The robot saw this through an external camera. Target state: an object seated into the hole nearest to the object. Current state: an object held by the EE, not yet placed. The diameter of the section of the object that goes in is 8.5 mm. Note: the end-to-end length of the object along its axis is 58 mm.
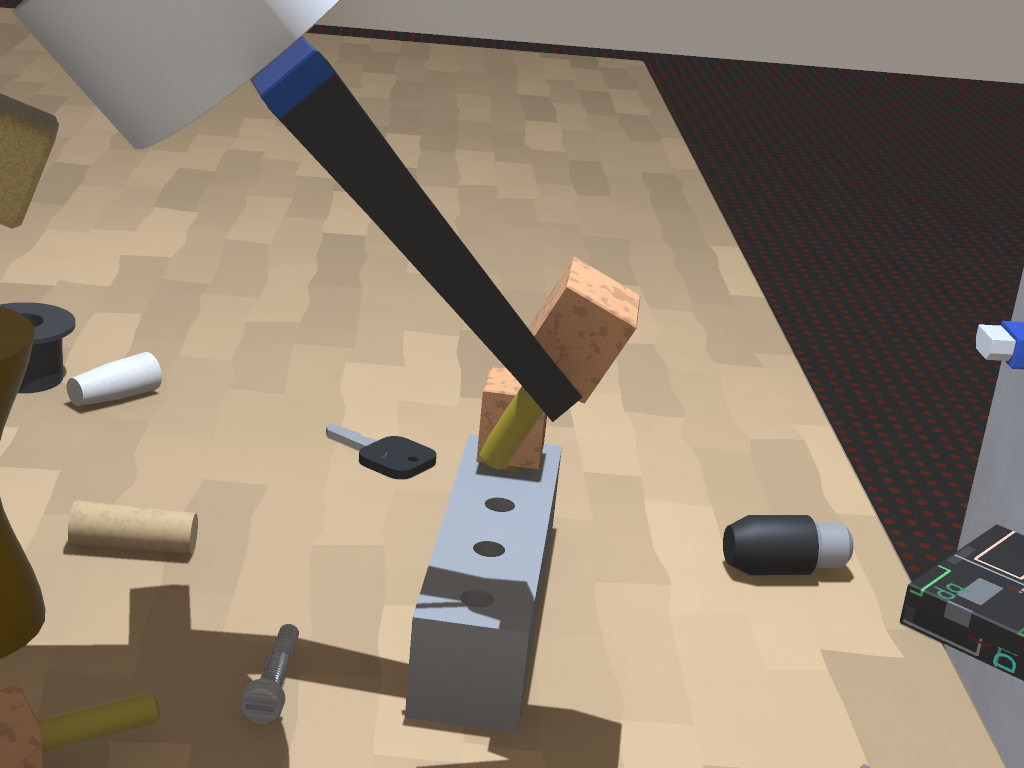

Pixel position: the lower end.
[491, 461]

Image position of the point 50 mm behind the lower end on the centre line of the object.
[589, 314]

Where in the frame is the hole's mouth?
[477, 598]

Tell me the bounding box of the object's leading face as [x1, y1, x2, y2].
[480, 452, 501, 469]

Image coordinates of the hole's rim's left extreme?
[460, 596]

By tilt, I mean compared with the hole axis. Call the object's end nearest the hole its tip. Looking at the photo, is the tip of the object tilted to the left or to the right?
To the left.

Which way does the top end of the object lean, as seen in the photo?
Right

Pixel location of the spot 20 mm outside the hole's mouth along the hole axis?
[483, 534]

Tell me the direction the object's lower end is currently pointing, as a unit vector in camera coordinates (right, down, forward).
[-0.49, 0.75, 0.44]

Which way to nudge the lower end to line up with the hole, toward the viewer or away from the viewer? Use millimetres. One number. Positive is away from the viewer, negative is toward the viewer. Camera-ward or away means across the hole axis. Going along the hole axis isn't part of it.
-0.8

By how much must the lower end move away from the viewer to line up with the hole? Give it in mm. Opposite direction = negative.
-0.8

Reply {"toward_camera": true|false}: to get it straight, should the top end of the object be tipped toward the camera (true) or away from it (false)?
{"toward_camera": false}

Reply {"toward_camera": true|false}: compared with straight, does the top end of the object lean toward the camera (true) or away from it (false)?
{"toward_camera": true}

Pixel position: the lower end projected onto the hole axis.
[490, 462]

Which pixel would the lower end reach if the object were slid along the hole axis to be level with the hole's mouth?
[478, 597]

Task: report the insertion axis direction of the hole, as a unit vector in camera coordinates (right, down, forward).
[-0.09, 0.91, 0.40]
